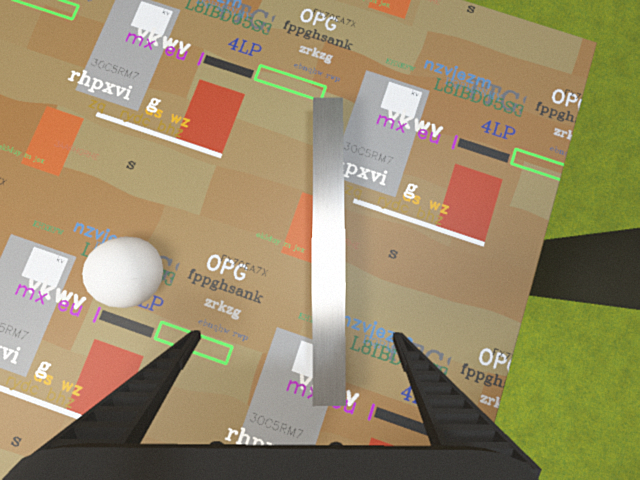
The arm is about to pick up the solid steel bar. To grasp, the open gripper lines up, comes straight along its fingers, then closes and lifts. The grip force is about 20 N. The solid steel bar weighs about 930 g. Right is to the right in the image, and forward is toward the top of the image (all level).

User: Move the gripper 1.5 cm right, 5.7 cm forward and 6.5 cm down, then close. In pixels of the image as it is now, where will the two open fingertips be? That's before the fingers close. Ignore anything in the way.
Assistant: (254, 242) and (388, 243)

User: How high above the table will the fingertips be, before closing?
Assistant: 1.7 cm

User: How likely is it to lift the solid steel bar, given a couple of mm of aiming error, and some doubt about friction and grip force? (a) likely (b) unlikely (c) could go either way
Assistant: a
